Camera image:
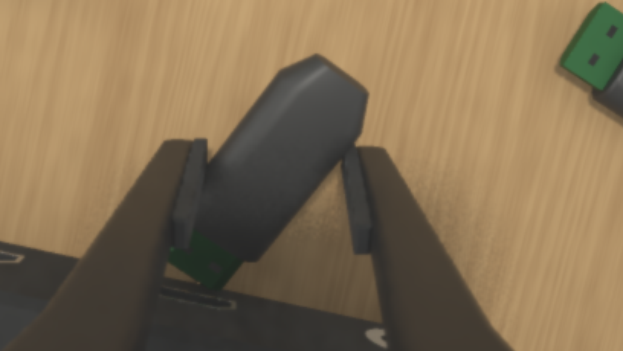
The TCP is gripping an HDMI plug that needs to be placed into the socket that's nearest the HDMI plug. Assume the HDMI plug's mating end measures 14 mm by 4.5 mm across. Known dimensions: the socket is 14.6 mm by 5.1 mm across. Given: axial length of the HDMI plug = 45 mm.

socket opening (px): [189, 297]
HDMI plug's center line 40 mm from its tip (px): [324, 97]
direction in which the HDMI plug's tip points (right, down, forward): [-0.60, 0.76, 0.24]
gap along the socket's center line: 3 mm
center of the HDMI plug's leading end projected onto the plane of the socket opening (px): [184, 284]
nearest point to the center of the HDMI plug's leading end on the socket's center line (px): [193, 281]
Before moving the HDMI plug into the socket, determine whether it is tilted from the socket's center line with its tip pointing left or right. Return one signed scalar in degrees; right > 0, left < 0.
-23.1
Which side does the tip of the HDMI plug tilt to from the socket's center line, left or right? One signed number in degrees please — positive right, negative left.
-23.1
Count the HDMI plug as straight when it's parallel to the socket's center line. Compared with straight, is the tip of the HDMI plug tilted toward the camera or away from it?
The tip is tilted 13.0° away from the camera.
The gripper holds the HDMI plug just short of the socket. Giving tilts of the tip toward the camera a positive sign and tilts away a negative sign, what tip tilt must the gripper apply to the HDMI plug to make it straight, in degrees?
+13.0°
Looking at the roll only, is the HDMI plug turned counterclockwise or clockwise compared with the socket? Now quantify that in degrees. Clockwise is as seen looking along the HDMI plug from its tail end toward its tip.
counterclockwise, 2.6°
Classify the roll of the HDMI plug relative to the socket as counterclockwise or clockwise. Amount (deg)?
counterclockwise, 2.6°
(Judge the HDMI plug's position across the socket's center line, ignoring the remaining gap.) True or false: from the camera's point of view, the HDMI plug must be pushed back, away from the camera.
False
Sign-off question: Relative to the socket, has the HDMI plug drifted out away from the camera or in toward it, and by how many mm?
Out away from the camera, 7 mm
